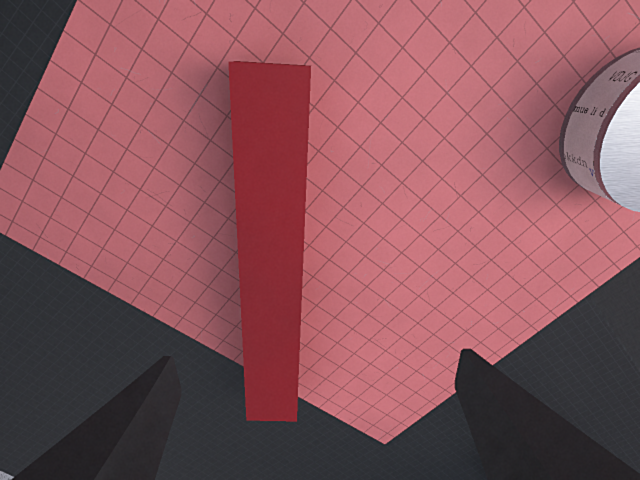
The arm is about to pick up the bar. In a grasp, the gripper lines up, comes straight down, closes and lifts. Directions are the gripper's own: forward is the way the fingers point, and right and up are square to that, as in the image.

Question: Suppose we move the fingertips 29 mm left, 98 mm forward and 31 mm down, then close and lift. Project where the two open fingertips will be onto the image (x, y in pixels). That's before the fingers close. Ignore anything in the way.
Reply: [192, 287] and [344, 284]

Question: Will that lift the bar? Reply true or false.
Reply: false
